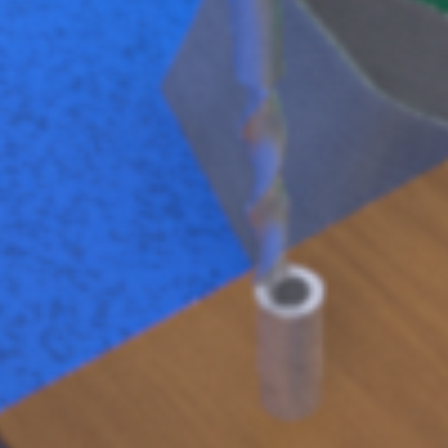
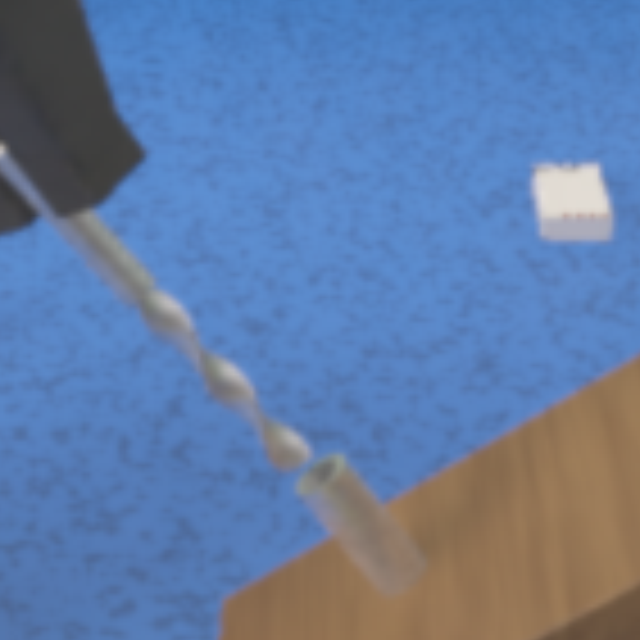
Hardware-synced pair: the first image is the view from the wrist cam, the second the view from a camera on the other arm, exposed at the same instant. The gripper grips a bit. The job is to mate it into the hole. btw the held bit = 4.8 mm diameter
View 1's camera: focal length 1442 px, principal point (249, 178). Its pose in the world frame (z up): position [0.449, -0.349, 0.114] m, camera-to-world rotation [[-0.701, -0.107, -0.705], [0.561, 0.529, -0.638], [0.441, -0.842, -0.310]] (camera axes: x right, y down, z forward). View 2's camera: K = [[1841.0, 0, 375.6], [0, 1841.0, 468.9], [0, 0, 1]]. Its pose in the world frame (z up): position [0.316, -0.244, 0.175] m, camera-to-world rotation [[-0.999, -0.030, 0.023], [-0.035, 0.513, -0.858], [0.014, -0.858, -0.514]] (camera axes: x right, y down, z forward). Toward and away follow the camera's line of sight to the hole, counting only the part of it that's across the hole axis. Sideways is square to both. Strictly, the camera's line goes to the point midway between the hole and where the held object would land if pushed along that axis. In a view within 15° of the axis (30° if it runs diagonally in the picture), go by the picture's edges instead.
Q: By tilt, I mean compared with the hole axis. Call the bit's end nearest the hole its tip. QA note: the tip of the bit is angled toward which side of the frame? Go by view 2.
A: Right

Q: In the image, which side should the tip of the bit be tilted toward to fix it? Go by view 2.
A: Left

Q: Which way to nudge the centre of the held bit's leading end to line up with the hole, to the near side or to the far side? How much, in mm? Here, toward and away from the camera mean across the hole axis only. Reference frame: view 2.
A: Near side, 2 mm

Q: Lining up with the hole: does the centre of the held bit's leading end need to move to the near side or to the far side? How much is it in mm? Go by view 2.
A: Near side, 2 mm
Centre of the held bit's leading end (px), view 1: (271, 277)
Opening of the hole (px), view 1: (289, 290)
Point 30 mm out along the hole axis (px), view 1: (288, 86)
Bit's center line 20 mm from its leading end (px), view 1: (263, 150)
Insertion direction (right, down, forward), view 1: [0.02, 0.73, 0.68]
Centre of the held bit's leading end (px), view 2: (297, 463)
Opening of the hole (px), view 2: (320, 474)
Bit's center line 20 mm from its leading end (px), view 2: (197, 354)
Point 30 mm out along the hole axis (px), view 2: (176, 299)
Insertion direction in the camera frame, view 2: [0.56, 0.70, 0.44]
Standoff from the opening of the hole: 2 mm
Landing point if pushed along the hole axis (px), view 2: (308, 476)
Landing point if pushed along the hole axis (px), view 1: (271, 292)
